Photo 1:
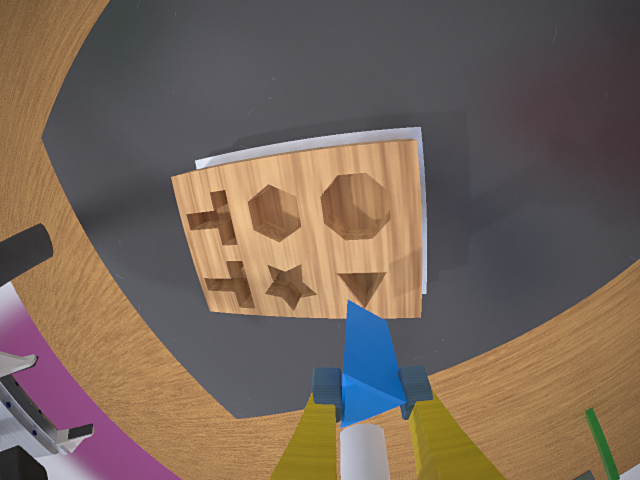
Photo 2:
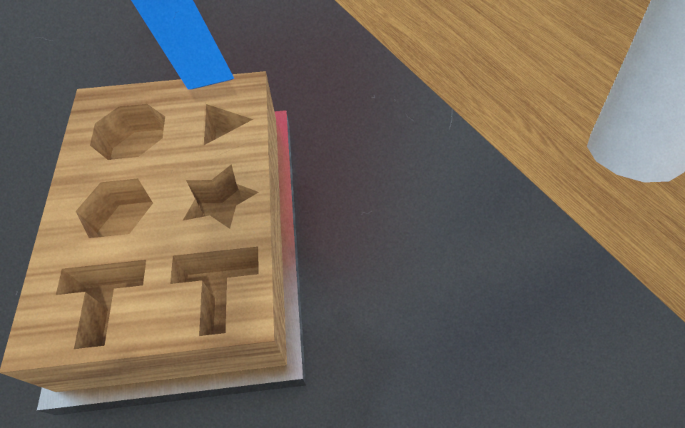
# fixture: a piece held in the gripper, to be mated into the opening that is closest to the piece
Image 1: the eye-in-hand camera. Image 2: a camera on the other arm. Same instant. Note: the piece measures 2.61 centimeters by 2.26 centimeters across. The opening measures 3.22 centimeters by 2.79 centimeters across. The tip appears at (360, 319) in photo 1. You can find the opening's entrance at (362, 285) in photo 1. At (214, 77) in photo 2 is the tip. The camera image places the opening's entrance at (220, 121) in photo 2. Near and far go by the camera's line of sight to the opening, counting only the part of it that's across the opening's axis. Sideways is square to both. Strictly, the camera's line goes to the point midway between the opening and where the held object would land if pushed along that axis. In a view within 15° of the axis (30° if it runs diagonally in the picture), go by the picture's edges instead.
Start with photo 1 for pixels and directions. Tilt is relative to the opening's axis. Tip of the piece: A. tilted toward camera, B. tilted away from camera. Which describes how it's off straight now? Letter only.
B

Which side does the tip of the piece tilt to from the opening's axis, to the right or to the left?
Left
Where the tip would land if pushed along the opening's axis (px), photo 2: (228, 119)
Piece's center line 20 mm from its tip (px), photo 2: (195, 43)
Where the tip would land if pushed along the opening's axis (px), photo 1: (365, 291)
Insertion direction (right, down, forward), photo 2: [0.03, 0.52, 0.85]

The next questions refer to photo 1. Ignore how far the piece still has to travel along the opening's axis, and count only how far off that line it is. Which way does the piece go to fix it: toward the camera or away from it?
Toward the camera, 4 mm.

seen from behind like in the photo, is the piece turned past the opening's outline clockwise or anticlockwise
clockwise

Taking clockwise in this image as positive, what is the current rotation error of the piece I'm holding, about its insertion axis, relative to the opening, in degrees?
+35°
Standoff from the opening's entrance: 31 mm
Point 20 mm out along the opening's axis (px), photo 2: (211, 95)

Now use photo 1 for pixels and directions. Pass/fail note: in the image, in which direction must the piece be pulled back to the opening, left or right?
Left
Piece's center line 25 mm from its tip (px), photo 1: (361, 339)
